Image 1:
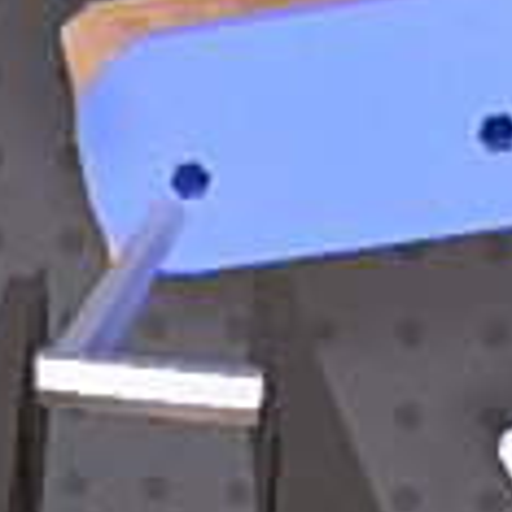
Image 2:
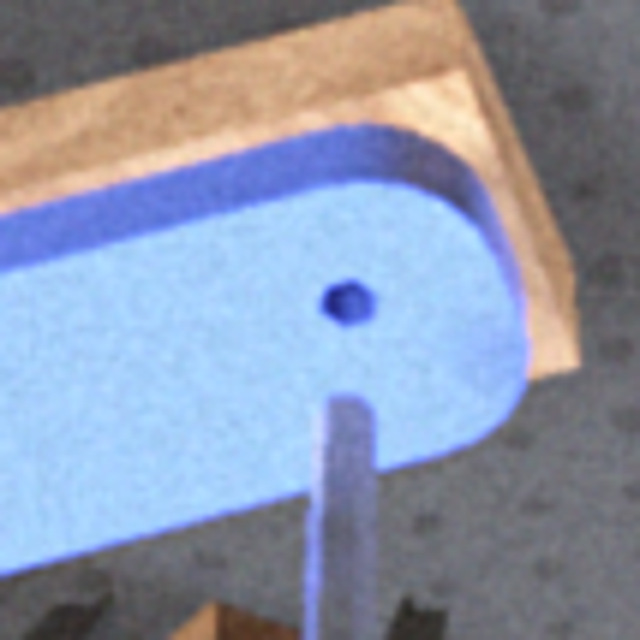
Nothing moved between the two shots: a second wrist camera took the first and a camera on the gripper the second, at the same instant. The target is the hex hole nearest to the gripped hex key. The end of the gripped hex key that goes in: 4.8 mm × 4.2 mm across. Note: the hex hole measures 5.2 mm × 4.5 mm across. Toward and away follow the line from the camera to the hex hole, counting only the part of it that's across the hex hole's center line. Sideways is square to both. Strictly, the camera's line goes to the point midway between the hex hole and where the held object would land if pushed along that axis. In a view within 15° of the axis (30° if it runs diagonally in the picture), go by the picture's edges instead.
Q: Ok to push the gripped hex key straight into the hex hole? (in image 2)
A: No. Roll the gripped hex key 13° anticlockwise, as seen from its rear end. Then guide it straight in.
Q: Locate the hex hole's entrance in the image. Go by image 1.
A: [190, 180]
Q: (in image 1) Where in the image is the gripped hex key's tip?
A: [167, 215]
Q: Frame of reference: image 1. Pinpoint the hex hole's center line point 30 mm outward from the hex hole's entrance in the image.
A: [141, 259]
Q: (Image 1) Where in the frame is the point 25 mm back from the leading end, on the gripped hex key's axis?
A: [121, 289]
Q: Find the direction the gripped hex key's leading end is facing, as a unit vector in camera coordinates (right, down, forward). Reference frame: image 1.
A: [0.19, -0.27, 0.94]
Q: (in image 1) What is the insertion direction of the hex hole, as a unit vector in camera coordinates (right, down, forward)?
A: [0.19, -0.27, 0.94]
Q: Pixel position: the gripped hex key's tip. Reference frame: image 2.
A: [346, 412]
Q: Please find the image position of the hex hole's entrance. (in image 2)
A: [349, 304]
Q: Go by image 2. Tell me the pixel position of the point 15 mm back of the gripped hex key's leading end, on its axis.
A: [342, 538]
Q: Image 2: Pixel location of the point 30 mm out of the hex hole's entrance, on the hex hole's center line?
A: [341, 540]
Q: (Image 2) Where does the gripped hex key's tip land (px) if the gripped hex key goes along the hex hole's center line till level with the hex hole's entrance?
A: [349, 305]
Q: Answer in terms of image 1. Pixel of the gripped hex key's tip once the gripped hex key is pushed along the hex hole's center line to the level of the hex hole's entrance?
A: [190, 179]
